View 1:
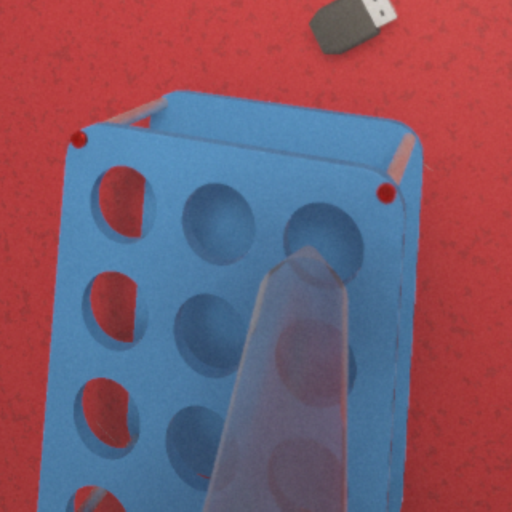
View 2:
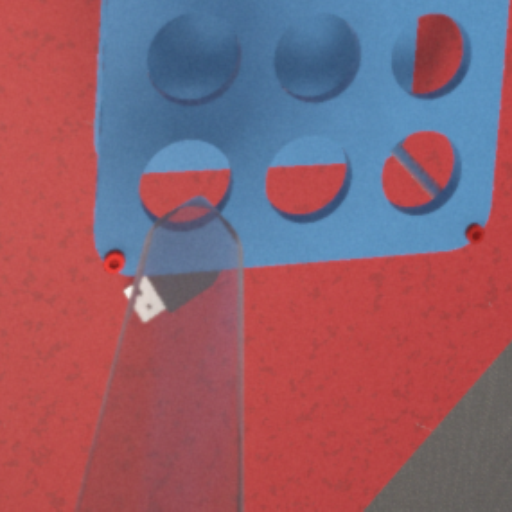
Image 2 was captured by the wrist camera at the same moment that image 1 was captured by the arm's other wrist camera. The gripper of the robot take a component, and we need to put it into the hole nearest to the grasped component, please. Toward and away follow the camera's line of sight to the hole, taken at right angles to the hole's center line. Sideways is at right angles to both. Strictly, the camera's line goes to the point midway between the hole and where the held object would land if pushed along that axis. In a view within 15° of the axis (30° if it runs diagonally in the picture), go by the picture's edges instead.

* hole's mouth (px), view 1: (322, 245)
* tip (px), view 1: (308, 255)
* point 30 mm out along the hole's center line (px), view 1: (288, 305)
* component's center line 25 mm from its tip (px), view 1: (300, 316)
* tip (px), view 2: (199, 207)
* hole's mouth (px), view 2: (186, 186)
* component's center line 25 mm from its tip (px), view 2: (190, 271)
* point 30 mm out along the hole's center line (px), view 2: (206, 263)
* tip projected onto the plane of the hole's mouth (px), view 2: (194, 188)
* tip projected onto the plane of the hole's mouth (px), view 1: (316, 241)
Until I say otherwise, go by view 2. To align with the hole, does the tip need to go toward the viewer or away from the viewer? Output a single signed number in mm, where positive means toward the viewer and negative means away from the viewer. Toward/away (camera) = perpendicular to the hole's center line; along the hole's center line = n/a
1
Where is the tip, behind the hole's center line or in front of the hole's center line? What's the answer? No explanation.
behind
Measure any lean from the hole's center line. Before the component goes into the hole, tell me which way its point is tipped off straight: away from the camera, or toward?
Away
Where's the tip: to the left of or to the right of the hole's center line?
right
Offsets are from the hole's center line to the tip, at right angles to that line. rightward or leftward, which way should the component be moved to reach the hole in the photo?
leftward
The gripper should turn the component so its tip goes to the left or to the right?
So the tip goes to the left.
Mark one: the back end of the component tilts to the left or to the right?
left
